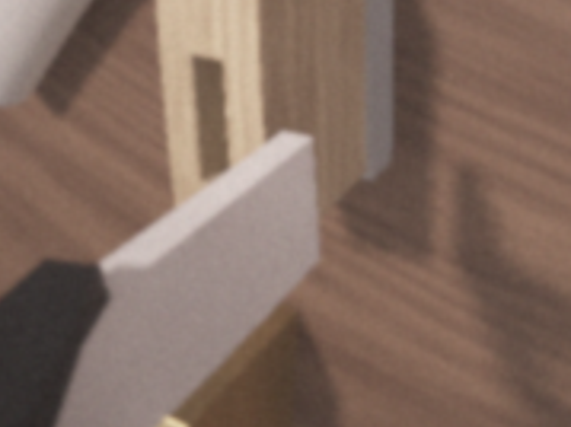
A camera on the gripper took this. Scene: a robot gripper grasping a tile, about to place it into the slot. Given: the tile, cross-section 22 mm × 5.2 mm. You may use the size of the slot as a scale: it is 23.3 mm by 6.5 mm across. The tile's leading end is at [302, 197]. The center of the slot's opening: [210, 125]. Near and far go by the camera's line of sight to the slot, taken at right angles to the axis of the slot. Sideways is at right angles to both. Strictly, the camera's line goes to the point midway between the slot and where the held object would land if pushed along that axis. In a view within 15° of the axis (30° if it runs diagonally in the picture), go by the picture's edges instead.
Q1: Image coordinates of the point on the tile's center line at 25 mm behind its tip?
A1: [213, 276]
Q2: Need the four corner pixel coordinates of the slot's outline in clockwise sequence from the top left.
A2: [189, 55], [221, 61], [231, 192], [200, 183]
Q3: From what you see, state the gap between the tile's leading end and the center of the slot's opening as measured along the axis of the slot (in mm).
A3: 0.1
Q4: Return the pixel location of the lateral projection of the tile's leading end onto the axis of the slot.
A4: [209, 125]
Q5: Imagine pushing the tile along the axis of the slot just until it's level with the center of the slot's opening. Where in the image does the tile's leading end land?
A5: [302, 196]
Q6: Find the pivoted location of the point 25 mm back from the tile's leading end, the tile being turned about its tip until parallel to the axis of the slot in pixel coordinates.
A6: [213, 276]
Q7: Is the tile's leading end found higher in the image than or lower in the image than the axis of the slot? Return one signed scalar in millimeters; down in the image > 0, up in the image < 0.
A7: 18.1
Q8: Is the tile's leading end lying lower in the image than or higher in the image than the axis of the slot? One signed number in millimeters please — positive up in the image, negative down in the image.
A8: -18.1
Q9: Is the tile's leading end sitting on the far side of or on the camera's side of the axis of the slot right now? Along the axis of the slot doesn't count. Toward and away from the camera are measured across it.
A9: camera's side
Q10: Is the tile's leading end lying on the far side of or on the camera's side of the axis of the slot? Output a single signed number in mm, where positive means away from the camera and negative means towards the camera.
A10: -6.7
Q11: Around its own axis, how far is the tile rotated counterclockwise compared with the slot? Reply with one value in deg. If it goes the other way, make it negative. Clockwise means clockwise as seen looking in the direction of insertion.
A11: 1
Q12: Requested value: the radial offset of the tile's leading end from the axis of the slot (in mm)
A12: 19.3
